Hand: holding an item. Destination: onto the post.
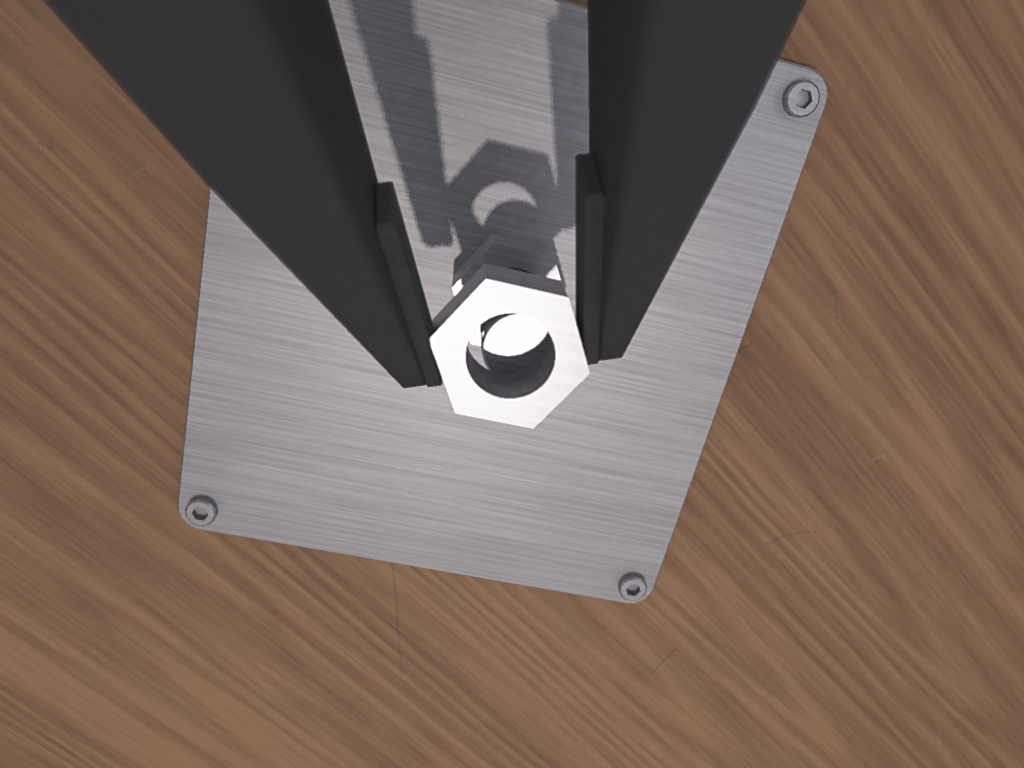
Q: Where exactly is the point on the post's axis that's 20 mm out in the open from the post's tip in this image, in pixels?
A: [529, 400]

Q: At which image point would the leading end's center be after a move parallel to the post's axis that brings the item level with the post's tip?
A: [507, 333]

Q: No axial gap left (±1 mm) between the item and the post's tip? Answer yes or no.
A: yes

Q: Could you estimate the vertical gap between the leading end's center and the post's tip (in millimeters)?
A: 0.2

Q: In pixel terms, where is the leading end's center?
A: [507, 334]

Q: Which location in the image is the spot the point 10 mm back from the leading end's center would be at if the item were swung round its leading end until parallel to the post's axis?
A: [510, 356]

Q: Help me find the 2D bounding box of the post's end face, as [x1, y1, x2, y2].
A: [481, 312, 558, 385]

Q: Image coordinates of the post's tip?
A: [520, 349]

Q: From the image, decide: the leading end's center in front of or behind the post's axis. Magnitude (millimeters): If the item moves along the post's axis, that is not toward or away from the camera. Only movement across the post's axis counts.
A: 2.8 mm in front

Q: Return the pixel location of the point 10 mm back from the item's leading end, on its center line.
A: [510, 356]

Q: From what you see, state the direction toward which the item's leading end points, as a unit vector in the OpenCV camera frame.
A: [-0.05, -0.36, 0.93]

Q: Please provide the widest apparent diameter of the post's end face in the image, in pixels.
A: 77

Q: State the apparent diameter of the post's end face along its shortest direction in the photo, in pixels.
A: 73

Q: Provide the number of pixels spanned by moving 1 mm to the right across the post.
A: 6.7
